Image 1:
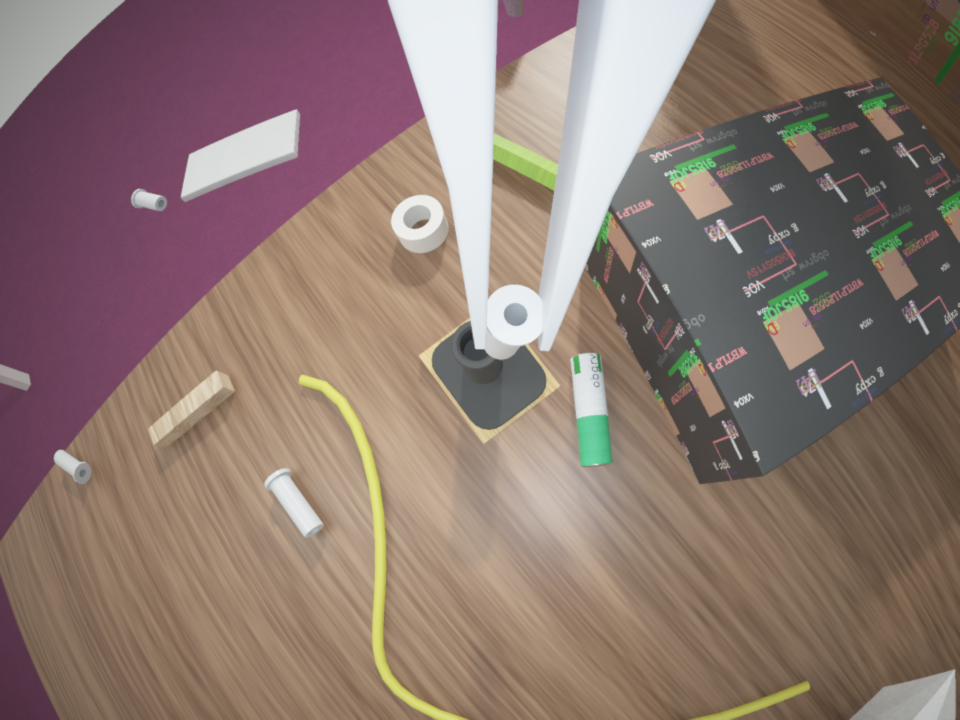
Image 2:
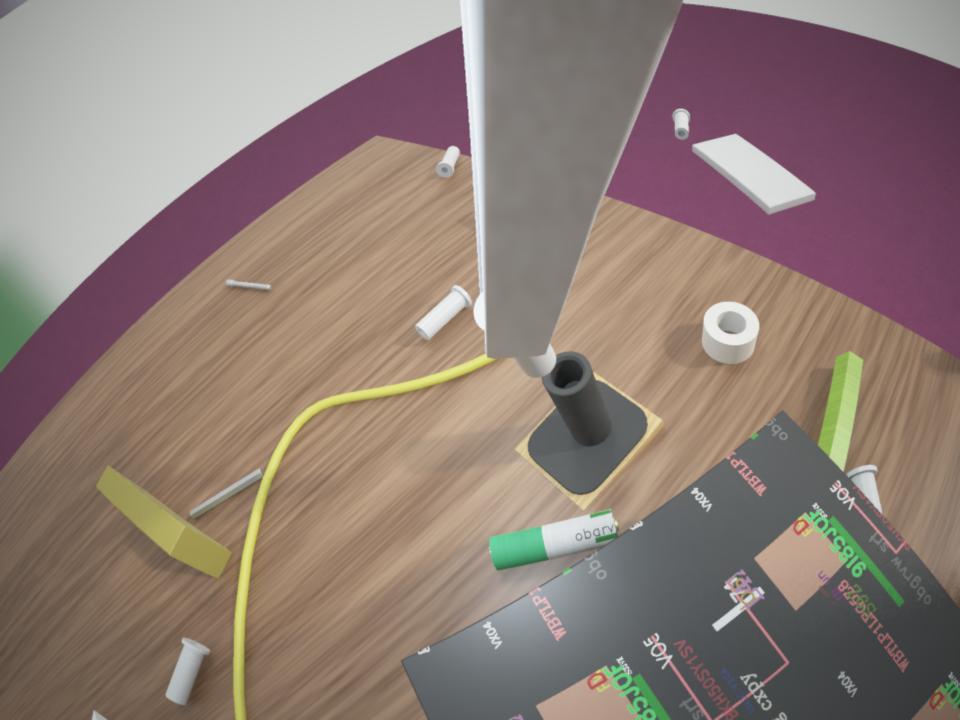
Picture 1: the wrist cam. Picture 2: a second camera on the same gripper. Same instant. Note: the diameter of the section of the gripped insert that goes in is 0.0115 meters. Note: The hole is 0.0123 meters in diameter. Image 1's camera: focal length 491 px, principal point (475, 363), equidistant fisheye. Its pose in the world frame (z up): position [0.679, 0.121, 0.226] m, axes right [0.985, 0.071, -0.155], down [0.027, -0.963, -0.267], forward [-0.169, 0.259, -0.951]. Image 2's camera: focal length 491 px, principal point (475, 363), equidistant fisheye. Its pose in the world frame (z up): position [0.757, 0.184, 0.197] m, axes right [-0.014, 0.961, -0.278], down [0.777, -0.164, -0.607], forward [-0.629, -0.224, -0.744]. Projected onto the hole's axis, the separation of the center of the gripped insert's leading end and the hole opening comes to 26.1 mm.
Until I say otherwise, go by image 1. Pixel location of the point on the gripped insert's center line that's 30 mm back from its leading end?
(513, 318)

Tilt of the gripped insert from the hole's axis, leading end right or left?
left

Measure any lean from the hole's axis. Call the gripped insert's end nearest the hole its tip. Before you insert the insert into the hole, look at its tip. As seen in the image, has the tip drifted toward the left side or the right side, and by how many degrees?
The left side, 7 degrees

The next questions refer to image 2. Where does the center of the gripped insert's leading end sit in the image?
(538, 360)

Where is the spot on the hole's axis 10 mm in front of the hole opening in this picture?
(559, 358)

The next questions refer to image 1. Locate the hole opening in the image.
(475, 344)

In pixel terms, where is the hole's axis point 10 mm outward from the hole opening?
(473, 338)

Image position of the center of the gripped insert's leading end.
(500, 341)

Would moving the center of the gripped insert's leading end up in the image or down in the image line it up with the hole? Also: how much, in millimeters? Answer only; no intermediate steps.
up, 4.4 mm

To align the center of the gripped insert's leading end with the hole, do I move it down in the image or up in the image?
up

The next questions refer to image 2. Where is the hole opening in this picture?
(565, 372)

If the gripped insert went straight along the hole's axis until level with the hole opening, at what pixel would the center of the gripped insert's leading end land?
(558, 398)

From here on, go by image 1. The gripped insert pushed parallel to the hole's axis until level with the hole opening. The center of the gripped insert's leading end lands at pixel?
(502, 355)
